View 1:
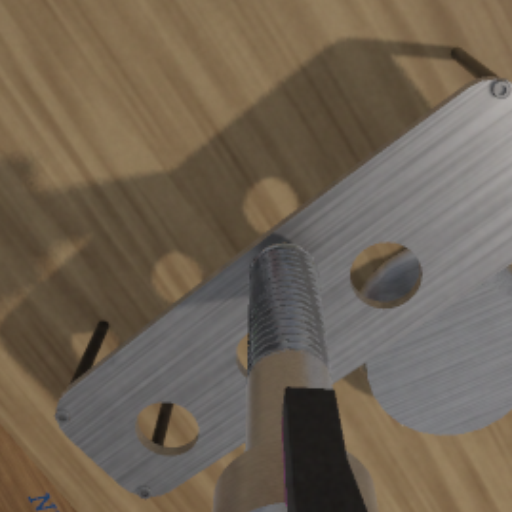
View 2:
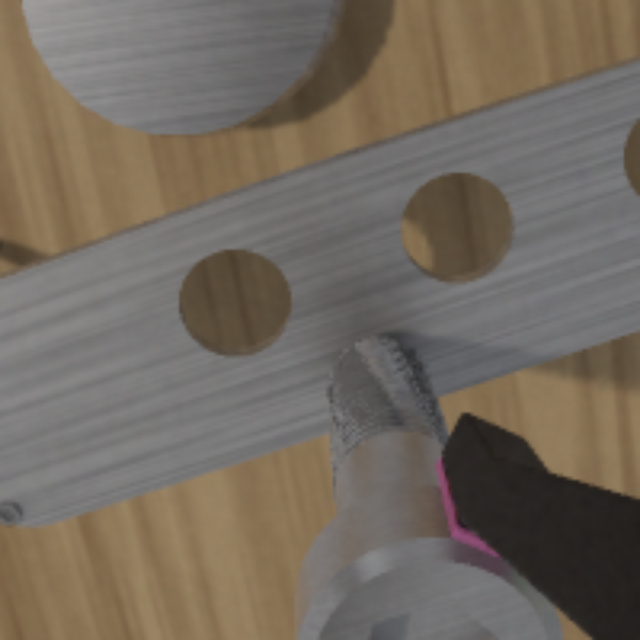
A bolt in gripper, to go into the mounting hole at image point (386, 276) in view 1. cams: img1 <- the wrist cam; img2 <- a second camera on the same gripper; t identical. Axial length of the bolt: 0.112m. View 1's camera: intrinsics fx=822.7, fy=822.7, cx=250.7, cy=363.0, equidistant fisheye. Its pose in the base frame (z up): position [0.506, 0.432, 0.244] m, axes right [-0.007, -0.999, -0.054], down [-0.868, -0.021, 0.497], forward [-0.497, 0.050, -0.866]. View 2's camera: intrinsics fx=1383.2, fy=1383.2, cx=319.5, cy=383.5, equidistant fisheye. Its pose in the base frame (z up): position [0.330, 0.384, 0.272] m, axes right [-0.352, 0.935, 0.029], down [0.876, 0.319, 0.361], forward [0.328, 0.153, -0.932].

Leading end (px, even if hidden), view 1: (283, 272)
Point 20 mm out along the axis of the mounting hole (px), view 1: (392, 305)
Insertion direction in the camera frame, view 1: [0.05, -0.50, 0.87]
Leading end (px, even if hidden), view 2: (378, 386)
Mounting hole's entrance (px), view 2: (235, 303)
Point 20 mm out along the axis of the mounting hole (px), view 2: (232, 338)
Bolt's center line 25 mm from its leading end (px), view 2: (386, 427)
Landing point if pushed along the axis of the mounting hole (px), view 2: (376, 371)
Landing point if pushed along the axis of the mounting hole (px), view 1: (284, 262)
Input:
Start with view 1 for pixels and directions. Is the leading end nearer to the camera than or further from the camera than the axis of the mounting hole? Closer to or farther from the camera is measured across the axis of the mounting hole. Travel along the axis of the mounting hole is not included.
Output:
Nearer
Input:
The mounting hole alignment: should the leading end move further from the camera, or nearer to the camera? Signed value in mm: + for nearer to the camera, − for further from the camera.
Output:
-7.5
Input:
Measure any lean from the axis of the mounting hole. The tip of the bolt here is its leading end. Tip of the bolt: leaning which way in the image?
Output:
Left
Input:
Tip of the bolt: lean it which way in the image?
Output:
Right
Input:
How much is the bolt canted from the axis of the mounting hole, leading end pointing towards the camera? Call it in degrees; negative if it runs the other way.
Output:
4
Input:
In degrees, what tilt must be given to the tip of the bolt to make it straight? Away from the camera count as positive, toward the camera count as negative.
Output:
+4°
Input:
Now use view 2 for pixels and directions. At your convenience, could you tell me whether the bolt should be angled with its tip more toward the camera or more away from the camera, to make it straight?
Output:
Toward
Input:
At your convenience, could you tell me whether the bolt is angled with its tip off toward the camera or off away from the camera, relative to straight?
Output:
Away
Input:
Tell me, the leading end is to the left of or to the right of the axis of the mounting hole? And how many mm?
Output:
Right, 26.1 mm
